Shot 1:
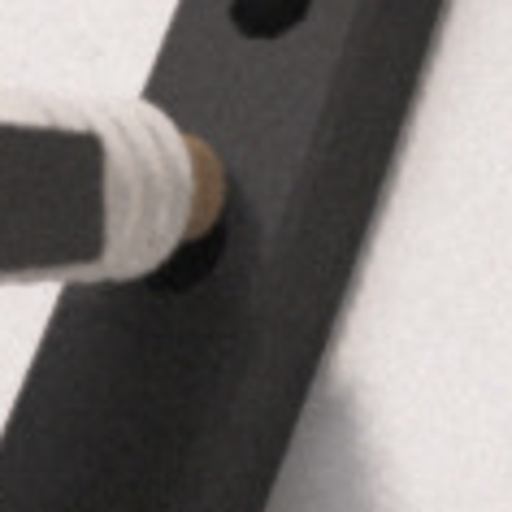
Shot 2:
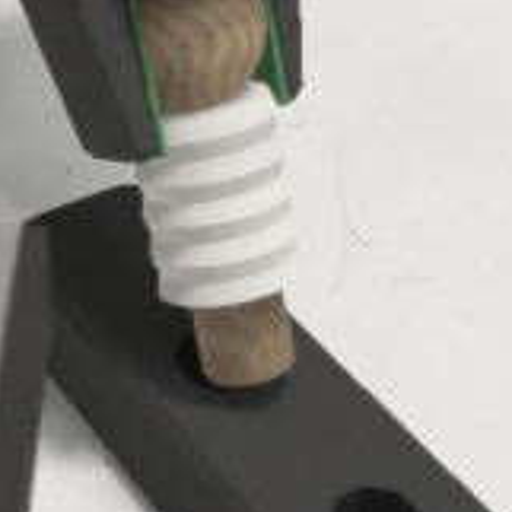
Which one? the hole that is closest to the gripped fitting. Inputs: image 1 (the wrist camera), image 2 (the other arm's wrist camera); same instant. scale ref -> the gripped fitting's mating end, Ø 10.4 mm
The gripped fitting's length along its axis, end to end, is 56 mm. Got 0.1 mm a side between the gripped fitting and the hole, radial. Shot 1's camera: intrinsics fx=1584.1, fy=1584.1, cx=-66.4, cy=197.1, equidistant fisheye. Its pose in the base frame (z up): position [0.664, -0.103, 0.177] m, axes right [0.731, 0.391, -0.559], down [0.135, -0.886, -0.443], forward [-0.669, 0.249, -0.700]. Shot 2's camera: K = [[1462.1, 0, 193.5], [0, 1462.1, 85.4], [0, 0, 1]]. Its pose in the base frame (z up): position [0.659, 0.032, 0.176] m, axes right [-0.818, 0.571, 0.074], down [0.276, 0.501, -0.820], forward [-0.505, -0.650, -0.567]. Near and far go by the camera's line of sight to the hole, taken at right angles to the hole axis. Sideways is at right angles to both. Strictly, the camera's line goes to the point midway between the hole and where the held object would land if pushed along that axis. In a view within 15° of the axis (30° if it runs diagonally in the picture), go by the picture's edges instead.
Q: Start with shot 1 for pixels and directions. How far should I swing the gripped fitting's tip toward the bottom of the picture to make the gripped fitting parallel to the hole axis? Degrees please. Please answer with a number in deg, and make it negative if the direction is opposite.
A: +23
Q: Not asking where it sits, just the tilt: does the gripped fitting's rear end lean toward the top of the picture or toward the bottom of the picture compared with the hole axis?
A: down
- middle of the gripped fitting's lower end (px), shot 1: (181, 187)
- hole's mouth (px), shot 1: (178, 242)
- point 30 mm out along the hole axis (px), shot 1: (16, 89)
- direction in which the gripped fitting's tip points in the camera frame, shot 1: [0.67, 0.00, 0.74]
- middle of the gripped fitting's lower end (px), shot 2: (250, 366)
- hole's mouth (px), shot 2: (220, 356)
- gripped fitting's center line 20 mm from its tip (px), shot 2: (217, 198)
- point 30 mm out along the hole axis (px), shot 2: (244, 149)
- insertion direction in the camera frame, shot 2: [-0.07, 0.82, 0.57]
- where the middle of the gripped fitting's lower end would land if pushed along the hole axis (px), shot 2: (248, 380)
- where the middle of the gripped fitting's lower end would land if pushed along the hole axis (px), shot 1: (191, 198)
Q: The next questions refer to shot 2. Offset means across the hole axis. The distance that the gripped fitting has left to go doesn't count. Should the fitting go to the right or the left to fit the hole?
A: It should go to the left.
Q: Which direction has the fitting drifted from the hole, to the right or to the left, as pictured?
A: It has drifted to the right.
